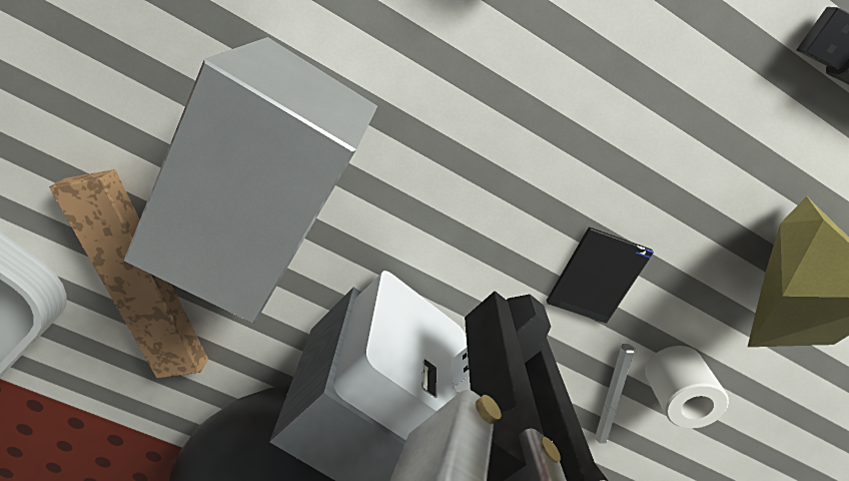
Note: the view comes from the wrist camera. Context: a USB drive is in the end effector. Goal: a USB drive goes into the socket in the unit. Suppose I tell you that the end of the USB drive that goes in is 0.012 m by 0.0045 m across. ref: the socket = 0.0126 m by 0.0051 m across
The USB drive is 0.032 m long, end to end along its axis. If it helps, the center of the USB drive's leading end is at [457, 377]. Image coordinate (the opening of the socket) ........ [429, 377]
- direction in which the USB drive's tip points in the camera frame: [-0.67, 0.66, 0.35]
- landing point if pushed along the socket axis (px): [440, 391]
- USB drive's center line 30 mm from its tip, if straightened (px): [534, 315]
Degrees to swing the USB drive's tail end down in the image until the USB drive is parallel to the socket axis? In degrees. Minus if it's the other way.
0.7
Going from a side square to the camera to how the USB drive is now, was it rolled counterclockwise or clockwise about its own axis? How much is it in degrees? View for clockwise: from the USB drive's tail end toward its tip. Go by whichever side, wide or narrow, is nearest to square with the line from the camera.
counterclockwise, 34.1°
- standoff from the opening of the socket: 7.1 mm
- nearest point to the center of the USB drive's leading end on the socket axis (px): [446, 363]
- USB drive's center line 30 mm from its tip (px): [534, 314]
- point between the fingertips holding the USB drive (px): [504, 324]
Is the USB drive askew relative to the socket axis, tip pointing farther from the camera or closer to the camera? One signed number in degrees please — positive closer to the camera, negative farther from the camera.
0.6
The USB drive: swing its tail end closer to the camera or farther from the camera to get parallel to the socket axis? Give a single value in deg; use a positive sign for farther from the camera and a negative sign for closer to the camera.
-0.6
